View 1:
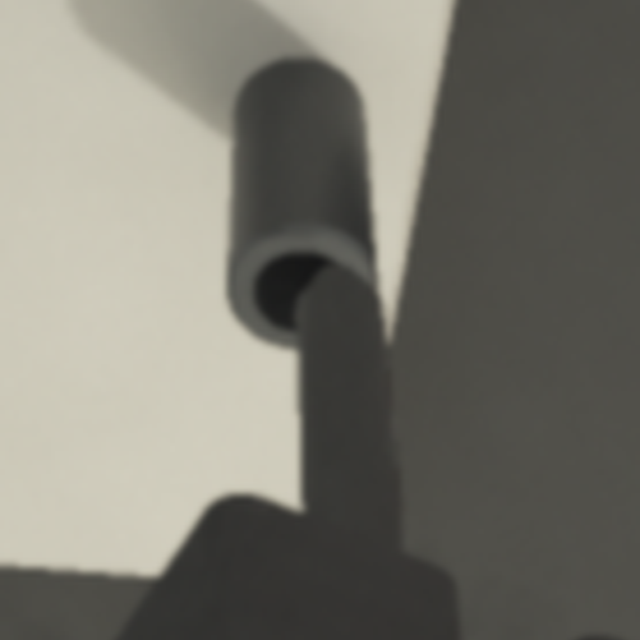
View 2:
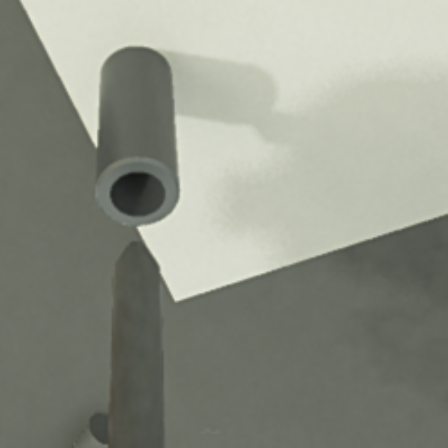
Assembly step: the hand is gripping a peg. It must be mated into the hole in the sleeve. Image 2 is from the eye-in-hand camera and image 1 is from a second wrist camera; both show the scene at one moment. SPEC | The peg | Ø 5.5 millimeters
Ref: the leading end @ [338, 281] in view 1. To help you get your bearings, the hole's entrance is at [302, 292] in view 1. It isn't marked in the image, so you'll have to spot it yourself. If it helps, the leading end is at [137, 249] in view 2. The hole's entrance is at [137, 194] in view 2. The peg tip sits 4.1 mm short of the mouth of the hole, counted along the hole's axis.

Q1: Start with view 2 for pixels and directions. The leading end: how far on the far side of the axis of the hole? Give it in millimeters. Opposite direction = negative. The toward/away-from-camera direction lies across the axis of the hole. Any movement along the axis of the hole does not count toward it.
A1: 4.4
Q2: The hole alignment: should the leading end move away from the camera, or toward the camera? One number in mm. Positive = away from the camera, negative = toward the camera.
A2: -4.4
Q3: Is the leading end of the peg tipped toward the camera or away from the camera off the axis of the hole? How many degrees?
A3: 0 degrees
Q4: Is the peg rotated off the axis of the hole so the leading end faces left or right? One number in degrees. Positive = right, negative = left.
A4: 1
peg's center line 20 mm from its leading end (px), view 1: [350, 491]
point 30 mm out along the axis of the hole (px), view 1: [307, 614]
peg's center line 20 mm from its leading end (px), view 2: [136, 401]
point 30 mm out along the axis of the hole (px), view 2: [141, 423]
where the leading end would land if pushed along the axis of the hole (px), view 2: [136, 223]
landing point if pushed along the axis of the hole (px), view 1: [336, 245]
